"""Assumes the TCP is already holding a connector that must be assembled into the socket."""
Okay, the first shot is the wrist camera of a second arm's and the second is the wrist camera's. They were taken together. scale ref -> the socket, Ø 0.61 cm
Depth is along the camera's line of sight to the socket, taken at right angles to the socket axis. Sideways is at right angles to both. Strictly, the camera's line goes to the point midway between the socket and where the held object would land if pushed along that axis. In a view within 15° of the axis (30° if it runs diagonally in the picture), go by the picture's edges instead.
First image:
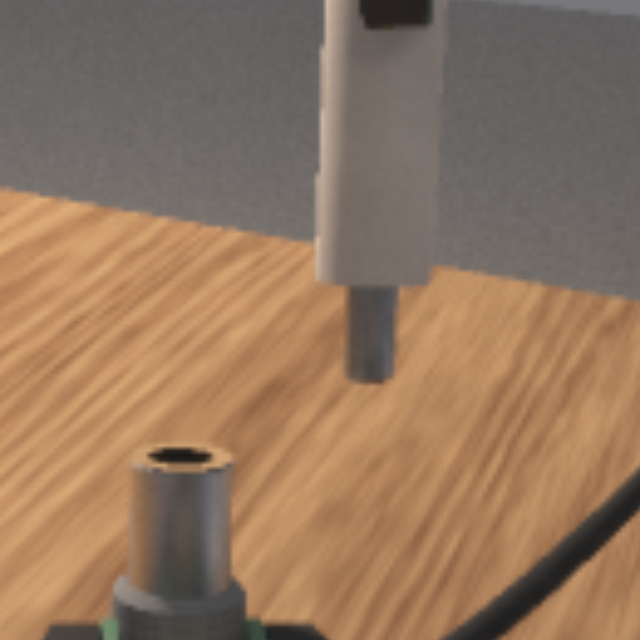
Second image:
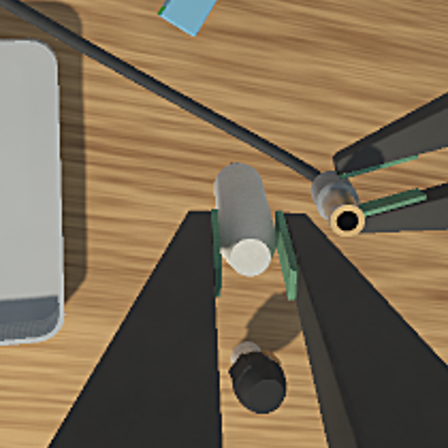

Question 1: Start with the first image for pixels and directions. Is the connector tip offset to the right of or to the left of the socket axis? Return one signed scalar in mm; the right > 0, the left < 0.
18.0
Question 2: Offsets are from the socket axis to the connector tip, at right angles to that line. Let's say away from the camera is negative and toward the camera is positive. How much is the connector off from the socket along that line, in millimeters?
-29.0 mm
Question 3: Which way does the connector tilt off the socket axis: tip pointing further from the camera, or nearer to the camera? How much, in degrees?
0 degrees
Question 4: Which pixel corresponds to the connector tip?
[367, 380]
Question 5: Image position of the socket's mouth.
[181, 456]
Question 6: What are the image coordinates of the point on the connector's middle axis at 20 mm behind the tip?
[376, 194]
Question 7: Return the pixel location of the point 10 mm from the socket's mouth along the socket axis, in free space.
[183, 350]
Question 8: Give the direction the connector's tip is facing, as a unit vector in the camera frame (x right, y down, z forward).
[0.00, 0.97, 0.23]
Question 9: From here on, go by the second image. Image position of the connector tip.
[236, 171]
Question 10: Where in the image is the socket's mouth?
[347, 221]
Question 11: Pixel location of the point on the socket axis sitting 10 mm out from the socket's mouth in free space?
[355, 237]
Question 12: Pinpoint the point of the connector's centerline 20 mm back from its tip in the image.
[240, 199]
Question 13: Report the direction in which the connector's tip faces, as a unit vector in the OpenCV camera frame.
[0.01, -0.22, 0.98]
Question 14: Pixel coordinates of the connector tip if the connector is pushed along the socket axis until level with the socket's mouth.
[235, 169]
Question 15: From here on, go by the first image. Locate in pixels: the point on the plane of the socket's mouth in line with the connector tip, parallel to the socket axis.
[367, 393]
